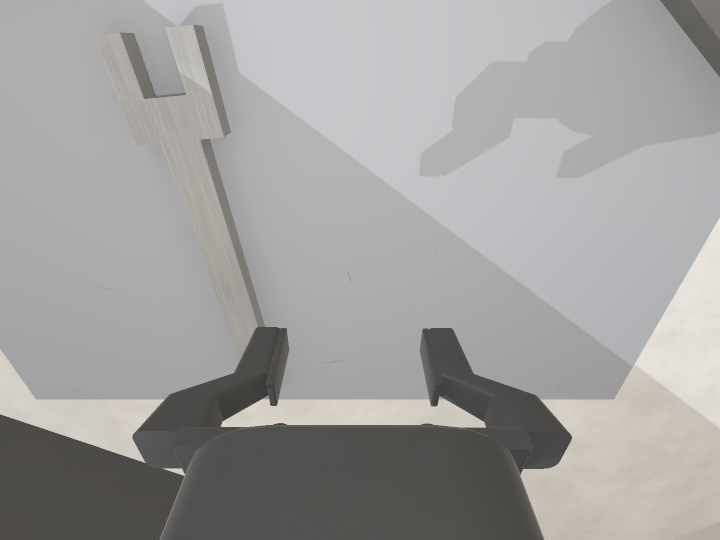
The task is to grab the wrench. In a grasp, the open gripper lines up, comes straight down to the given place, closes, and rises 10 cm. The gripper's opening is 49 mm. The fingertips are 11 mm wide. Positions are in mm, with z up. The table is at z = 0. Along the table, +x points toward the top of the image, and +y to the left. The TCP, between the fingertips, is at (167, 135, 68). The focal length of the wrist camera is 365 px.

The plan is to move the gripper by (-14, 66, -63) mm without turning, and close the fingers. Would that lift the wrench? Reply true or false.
true
